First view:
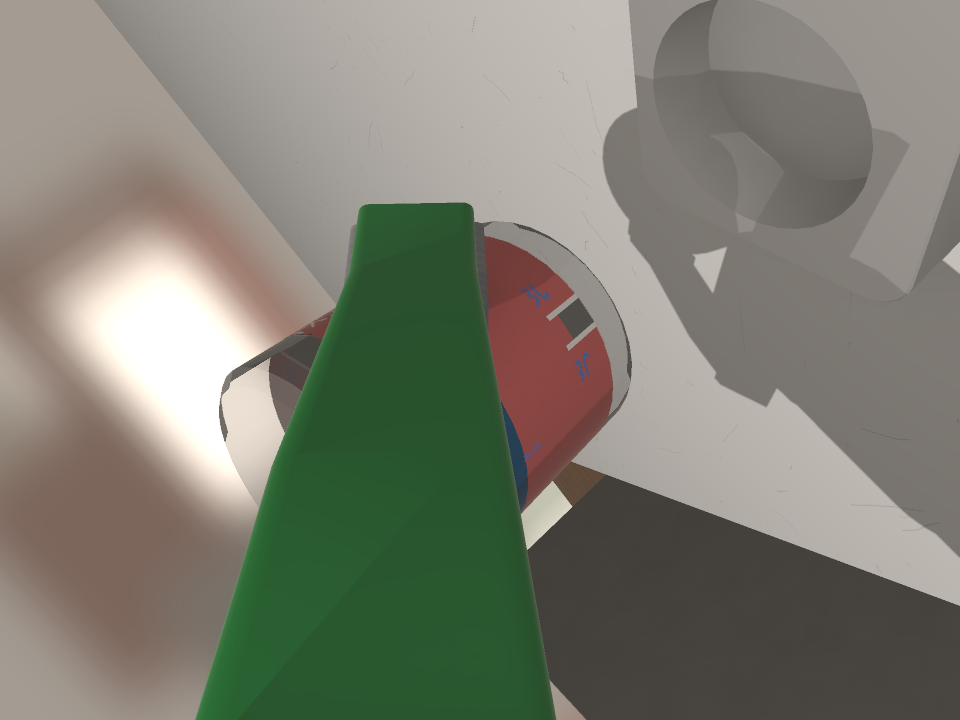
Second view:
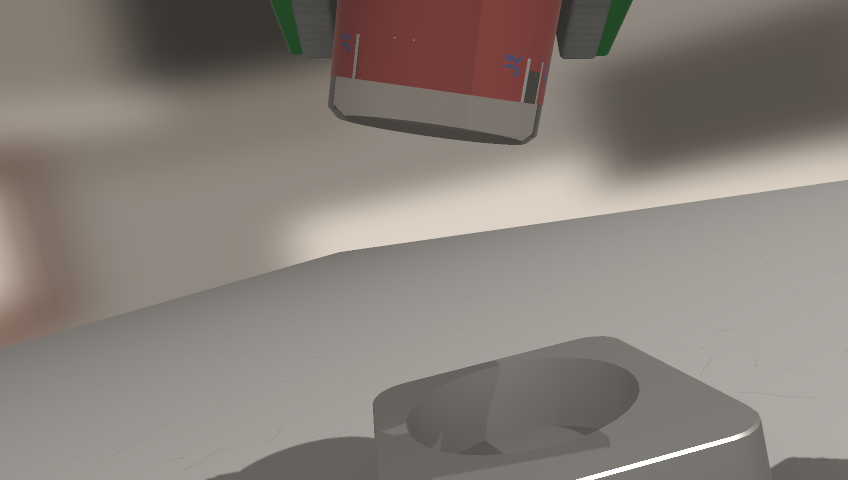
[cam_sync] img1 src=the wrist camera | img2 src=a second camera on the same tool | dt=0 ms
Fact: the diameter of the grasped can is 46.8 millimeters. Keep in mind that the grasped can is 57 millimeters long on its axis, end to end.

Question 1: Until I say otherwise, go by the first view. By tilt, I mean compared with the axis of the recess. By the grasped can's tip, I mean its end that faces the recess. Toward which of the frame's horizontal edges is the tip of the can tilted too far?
Toward the bottom edge
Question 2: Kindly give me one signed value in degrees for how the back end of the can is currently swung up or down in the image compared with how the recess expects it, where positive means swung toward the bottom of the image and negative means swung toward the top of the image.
-2°
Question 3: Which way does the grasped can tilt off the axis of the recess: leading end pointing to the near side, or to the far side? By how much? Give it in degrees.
far side, 23°
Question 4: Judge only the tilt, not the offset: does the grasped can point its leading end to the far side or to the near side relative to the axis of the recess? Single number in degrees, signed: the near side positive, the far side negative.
-23
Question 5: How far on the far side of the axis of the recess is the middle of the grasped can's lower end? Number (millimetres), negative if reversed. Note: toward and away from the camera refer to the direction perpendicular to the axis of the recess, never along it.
5.7
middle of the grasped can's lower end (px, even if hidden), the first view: (532, 328)
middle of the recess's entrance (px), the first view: (750, 123)
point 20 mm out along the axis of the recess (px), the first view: (687, 177)
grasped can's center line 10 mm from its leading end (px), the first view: (501, 352)
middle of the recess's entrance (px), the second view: (518, 398)
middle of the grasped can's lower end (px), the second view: (431, 129)
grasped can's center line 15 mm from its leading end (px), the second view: (440, 60)
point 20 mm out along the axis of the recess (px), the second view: (500, 315)
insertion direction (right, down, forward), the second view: [0.22, 0.97, 0.08]
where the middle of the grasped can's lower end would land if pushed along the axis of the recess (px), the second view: (491, 403)
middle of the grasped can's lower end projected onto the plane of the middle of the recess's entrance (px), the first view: (744, 146)
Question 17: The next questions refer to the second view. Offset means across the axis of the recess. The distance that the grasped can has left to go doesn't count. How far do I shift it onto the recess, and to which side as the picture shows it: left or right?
6.4 mm to the right
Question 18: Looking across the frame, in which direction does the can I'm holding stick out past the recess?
To the left.
